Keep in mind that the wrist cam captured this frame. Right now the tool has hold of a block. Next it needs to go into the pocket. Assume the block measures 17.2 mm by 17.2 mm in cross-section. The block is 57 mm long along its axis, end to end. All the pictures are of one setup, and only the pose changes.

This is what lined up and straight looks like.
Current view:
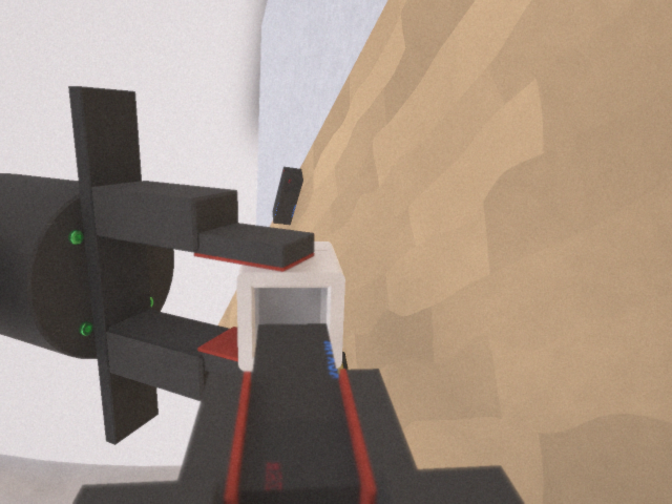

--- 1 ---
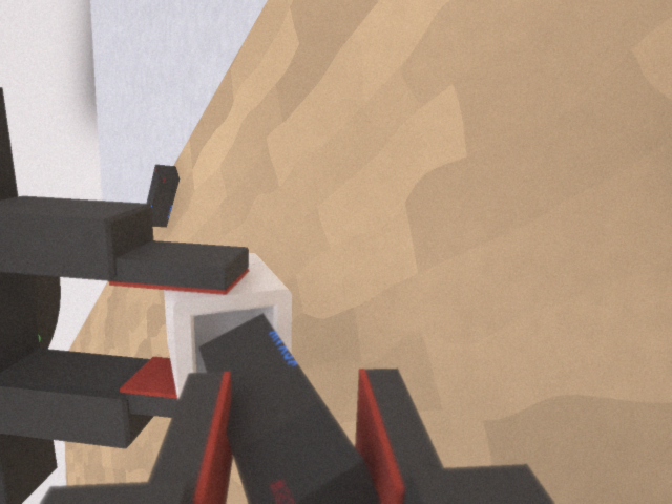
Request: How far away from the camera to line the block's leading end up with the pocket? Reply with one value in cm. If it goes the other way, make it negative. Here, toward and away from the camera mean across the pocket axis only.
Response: 0.3

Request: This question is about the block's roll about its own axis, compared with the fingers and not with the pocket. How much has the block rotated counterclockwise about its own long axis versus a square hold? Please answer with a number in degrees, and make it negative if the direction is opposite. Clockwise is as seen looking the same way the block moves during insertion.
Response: 23

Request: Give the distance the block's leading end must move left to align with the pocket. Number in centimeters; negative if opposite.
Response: 0.1

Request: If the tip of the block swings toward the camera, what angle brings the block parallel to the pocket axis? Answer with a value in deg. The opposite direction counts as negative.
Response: 0
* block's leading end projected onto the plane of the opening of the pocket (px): (236, 338)
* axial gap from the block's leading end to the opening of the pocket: 1.1 cm
